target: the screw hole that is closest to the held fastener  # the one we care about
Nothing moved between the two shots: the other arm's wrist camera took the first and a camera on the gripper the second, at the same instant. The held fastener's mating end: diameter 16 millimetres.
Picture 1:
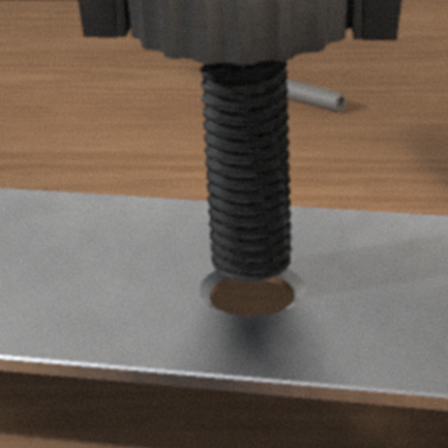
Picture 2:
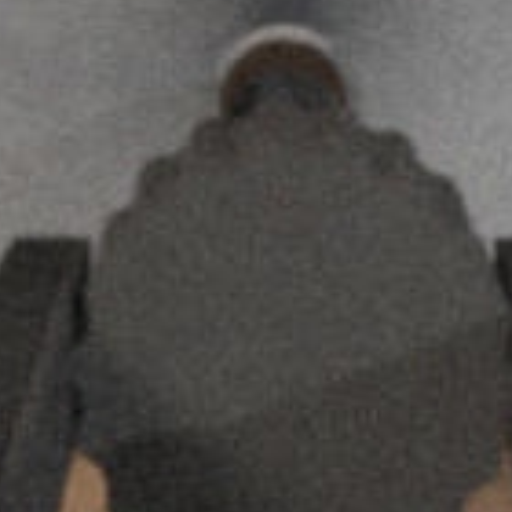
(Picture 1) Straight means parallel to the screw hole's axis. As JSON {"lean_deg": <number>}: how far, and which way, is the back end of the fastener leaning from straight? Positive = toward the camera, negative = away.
{"lean_deg": 2}
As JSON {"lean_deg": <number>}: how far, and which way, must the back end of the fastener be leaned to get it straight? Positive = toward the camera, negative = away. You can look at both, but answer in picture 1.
{"lean_deg": -2}
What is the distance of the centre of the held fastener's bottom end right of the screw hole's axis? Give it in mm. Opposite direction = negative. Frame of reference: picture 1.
0
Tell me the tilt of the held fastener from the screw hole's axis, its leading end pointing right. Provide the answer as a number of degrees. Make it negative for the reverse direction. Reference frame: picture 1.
1
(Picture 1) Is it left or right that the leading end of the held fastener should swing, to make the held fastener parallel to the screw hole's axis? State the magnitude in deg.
Left, 1°
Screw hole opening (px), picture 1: (252, 288)
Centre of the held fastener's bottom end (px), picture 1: (251, 262)
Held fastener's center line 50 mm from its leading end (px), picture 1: (241, 12)
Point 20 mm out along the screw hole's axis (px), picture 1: (250, 196)
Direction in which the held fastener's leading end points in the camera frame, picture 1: [0.03, 0.86, 0.52]
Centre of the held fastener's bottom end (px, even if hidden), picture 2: (284, 129)
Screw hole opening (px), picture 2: (283, 105)
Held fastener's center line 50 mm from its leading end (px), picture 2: (291, 317)
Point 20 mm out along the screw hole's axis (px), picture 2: (283, 167)
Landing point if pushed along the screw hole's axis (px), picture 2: (284, 114)
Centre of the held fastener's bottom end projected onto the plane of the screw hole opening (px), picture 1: (252, 284)
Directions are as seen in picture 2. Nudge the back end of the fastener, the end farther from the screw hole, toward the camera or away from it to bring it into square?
Away from it
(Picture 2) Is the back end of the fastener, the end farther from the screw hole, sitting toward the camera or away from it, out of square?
Toward the camera
